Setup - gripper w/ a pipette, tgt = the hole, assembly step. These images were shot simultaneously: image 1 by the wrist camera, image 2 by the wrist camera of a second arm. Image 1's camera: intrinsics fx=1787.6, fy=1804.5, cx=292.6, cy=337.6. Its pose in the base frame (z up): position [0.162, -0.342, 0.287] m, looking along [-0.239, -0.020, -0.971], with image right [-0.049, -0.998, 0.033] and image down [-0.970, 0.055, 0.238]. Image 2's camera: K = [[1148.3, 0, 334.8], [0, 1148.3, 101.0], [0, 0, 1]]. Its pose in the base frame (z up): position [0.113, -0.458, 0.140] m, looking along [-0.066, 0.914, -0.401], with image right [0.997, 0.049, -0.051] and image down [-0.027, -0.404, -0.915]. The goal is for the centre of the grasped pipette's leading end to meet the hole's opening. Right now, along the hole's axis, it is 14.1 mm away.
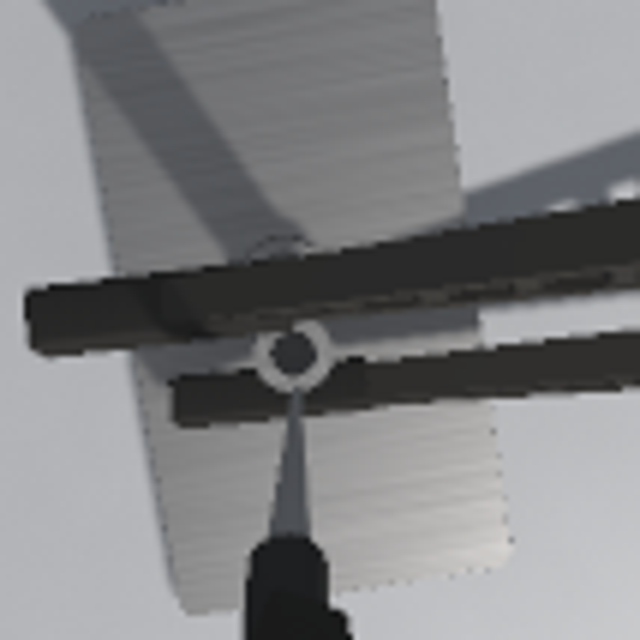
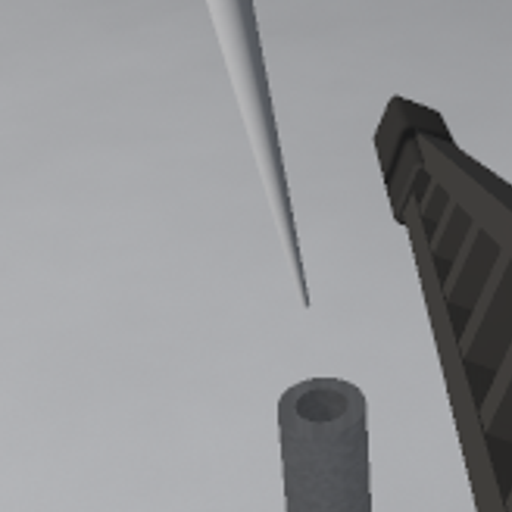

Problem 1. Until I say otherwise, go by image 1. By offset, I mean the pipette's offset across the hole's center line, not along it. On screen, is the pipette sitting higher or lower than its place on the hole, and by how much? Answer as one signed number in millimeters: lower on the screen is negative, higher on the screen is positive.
-1 mm
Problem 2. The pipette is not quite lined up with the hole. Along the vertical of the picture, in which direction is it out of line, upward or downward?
Downward
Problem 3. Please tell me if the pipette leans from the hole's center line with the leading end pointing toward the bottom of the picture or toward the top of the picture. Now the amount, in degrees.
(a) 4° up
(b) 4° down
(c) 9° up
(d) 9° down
c
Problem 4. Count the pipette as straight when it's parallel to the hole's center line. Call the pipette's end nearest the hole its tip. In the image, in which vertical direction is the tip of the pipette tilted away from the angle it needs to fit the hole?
Up
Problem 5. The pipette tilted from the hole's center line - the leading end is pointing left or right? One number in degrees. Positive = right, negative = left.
3
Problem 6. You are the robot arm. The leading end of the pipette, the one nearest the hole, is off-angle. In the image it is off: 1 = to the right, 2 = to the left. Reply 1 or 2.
1
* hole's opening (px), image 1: x=293, y=353
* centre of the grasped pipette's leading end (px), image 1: x=297, y=389
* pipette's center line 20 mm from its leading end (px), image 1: x=293, y=461
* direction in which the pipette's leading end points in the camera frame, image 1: [0.02, -0.39, 0.92]
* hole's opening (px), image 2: x=321, y=405
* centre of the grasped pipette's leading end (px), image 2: x=305, y=305
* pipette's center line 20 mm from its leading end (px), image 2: x=266, y=147
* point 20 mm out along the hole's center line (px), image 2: x=311, y=262
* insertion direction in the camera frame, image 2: [0.05, 0.91, 0.40]
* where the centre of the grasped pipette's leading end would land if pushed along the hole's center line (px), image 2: x=312, y=404
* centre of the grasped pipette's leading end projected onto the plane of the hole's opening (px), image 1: x=293, y=361
